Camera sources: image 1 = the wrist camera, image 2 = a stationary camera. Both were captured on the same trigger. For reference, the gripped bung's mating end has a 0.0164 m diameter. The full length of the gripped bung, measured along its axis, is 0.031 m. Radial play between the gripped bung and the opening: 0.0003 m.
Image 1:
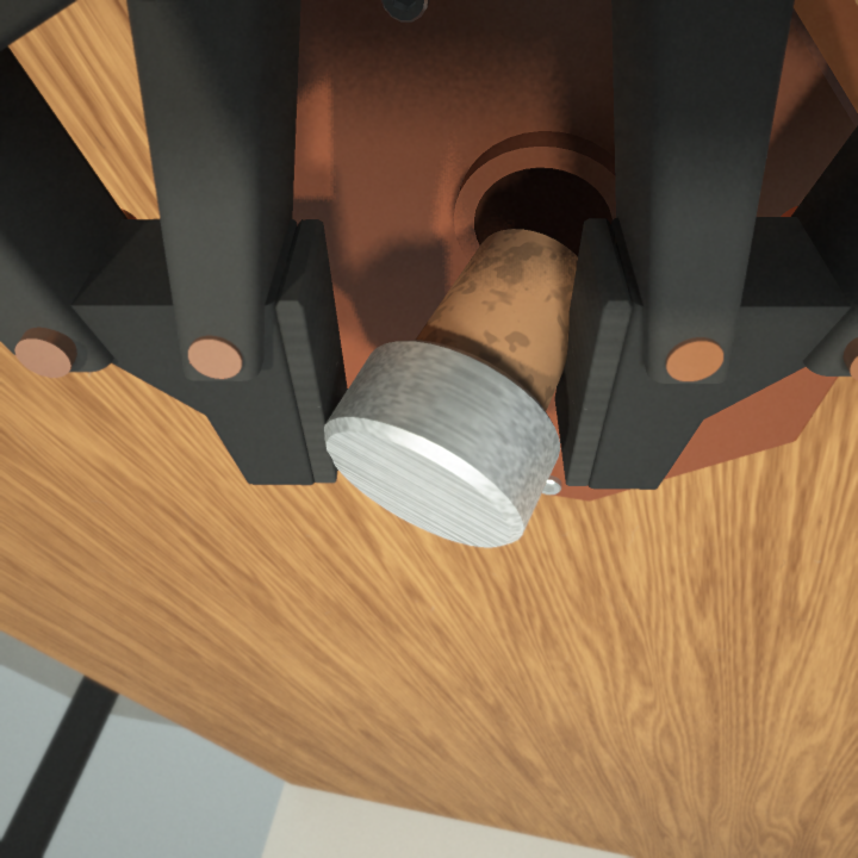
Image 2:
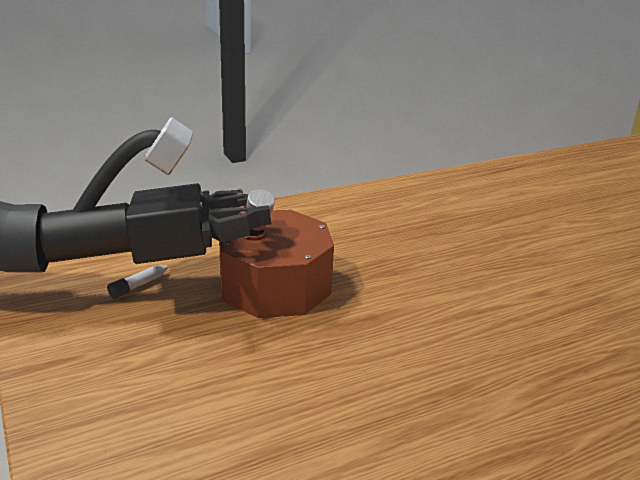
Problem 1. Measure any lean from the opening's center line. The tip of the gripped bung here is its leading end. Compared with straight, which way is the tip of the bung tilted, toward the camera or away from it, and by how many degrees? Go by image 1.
Toward the camera, 8.9°
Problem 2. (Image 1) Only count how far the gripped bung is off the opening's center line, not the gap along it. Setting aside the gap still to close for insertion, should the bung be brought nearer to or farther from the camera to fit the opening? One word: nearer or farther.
nearer
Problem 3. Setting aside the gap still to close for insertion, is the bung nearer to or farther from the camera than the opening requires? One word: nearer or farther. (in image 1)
farther
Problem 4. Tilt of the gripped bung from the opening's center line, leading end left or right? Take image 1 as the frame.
right
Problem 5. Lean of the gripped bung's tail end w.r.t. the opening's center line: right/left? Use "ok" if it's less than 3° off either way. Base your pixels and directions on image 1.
left
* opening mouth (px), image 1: [541, 229]
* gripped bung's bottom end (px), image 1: [533, 277]
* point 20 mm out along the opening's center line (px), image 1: [518, 347]
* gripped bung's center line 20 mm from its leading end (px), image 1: [461, 409]
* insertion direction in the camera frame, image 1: [0.22, -0.79, 0.56]
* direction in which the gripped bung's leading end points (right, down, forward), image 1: [0.45, -0.80, 0.39]
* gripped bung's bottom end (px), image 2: [256, 224]
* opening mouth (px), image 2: [254, 231]
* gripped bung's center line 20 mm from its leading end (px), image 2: [259, 207]
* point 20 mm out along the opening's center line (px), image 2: [253, 211]
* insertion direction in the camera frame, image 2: [-0.04, 0.87, 0.50]
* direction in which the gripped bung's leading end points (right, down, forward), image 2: [-0.22, 0.71, 0.67]
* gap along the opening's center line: 6.8 mm
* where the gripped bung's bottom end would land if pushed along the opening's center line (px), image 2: [256, 231]
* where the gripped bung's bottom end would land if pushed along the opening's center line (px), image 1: [541, 241]
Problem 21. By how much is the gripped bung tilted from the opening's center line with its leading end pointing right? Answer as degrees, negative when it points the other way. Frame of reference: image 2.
-8.8
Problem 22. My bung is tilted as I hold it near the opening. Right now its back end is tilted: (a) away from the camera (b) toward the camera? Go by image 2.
b
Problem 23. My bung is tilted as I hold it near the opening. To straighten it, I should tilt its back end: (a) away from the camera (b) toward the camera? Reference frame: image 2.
a
